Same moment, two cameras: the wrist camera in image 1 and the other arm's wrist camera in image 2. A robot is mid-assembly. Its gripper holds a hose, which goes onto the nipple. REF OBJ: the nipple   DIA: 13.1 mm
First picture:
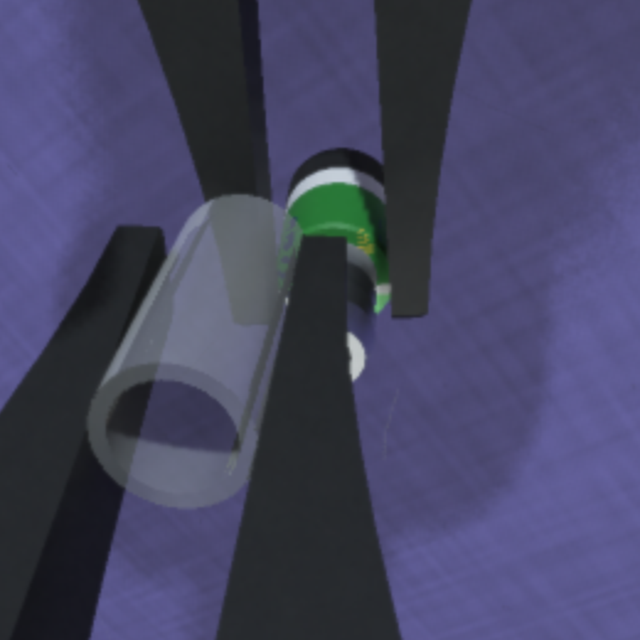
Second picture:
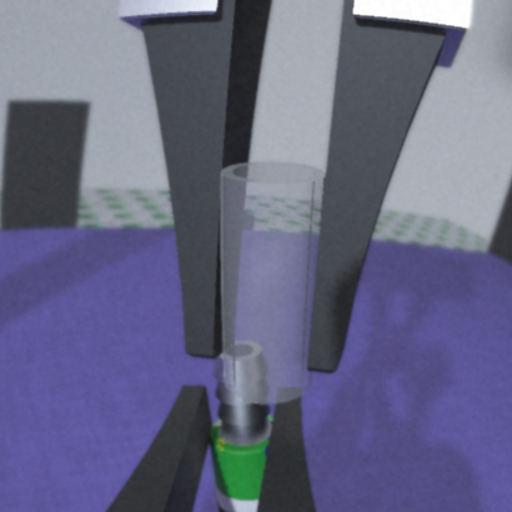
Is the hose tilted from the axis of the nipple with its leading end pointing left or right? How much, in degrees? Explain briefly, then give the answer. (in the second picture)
Leading end at (268, 379)
30 mm back along its center line: (271, 232)
If it were straight, that would be at (262, 229)
The difference has a component of 8.6 px right
At about 5.85 px/mm, that's 8.6 / 5.85 = 1.5 mm
Its rear end leans asin(1.5 / 30) = 3° that way, so its leading end points left
Answer: Left, 3°
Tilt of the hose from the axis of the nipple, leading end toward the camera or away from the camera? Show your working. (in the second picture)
If it were straight, the hose would be seen about 61° from end-on
It's seen about 57° from end-on
Its rear end leans 61 - 57 = 4° toward the camera, so its leading end points away from the camera
Answer: Away
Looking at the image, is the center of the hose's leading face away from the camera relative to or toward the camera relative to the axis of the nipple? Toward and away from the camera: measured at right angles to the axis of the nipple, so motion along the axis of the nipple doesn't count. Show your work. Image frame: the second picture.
The second picture: leading end at (268, 379), nipple at (239, 350)
The first picture: leading end at (244, 255), nipple at (327, 357)
Let g be the gap along the axis, d the offset away from the second picture's camera, and s the offset to the right in the second picture
s ≈ 5.6 mm
In the second picture it looks -6.1 mm out along the axis: 0.9 g + 0.44 d - 0.01 s = -6.1
In the first picture it looks -12.1 mm out along the axis: 0.56 g + 0.78 d + 0.28 s = -12.1
Solving: g = 2.9 mm, d = -19.6 mm
Answer: Toward
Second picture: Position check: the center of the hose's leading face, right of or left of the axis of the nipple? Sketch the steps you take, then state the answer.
Leading end at (268, 379), nipple at (239, 350)
Gap along the axis ≈ 2.7 mm
Pushed straight on, it lands at (268, 391)
Its miss has a component of 26.6 px right
Scale that way ≈ 4.71 px/mm
Offset = 26.6 / 4.71 = 5.6 mm
Answer: Right
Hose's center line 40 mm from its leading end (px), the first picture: (173, 434)
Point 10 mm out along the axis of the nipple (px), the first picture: (324, 400)
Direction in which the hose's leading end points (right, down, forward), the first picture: [0.03, -0.53, 0.85]
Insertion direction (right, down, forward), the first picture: [-0.03, -0.57, 0.82]
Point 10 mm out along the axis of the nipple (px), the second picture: (236, 309)
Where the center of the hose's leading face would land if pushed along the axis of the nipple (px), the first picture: (246, 245)
